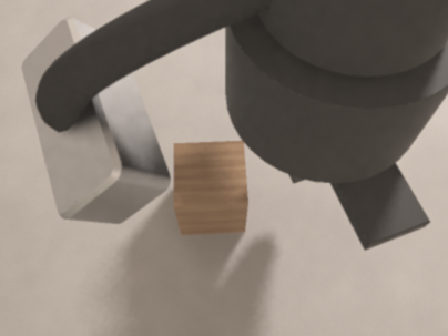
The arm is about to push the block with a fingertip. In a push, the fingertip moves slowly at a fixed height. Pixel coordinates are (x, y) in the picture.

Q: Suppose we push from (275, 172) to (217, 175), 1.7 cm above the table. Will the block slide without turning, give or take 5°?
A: No.

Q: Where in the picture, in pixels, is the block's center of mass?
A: (211, 189)

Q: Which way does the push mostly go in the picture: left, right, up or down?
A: left
